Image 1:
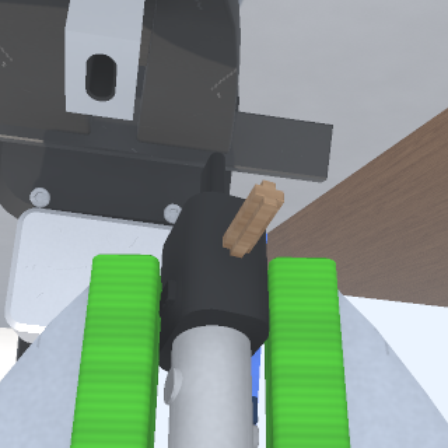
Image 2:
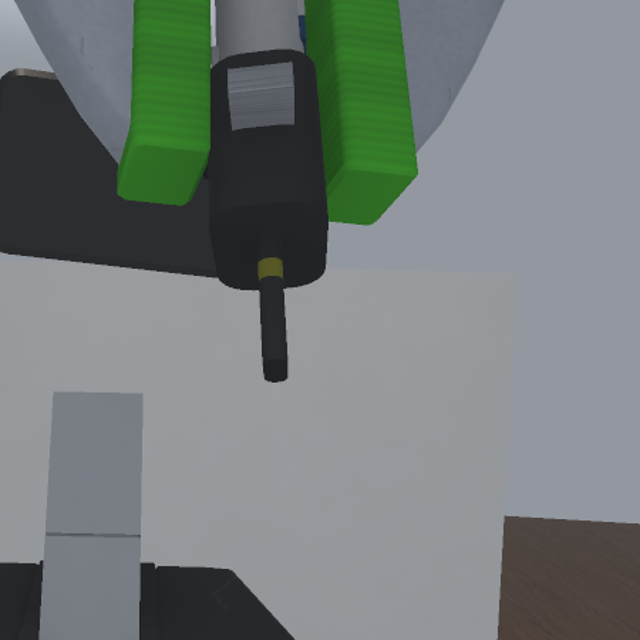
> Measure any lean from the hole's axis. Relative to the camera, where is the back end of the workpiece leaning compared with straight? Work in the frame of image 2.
Away from the camera
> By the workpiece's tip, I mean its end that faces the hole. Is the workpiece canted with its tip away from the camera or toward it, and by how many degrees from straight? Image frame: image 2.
Tip toward the camera, 2°
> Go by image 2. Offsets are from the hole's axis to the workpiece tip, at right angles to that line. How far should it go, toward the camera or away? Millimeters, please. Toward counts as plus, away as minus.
-10.6 mm
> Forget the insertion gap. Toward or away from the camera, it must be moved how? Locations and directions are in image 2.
Away from the camera
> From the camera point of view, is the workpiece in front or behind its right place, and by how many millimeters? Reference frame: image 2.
In front, 10.6 mm
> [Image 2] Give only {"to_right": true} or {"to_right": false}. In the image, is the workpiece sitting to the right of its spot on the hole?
{"to_right": true}
